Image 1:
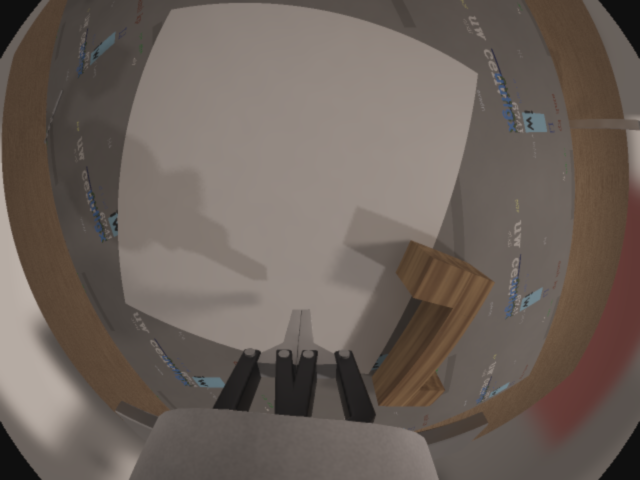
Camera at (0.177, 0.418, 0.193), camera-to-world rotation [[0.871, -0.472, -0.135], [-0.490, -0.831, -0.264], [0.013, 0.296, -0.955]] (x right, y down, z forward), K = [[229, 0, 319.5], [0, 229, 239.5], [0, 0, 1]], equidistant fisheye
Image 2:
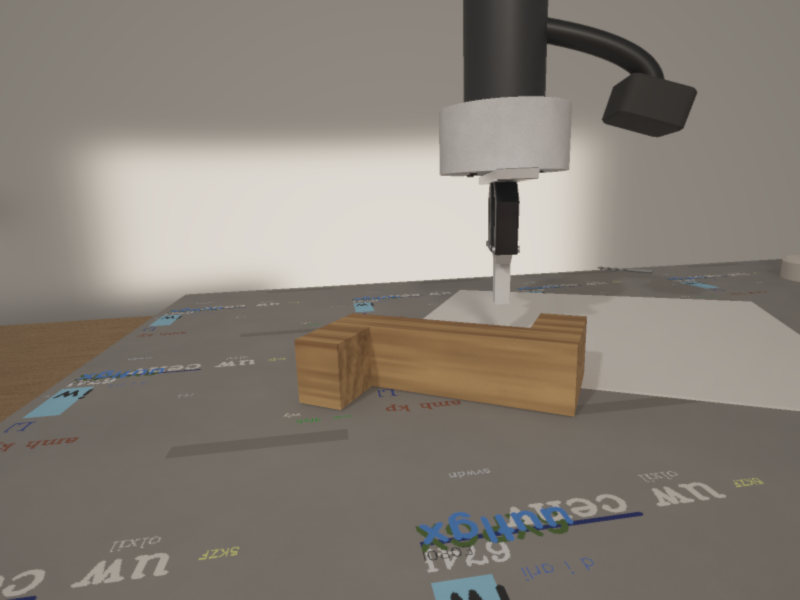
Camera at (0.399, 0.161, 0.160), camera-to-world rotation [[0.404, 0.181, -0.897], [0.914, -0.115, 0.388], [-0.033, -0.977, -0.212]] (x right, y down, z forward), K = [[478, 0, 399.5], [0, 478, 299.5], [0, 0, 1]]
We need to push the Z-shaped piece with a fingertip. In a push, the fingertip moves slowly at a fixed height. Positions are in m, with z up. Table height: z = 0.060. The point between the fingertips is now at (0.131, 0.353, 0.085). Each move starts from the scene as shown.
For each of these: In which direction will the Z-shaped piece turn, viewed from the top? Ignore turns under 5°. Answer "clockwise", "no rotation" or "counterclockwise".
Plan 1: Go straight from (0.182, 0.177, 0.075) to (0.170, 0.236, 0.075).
clockwise
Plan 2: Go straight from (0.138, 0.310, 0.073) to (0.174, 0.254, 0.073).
counterclockwise
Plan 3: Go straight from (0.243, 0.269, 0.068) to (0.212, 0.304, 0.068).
counterclockwise
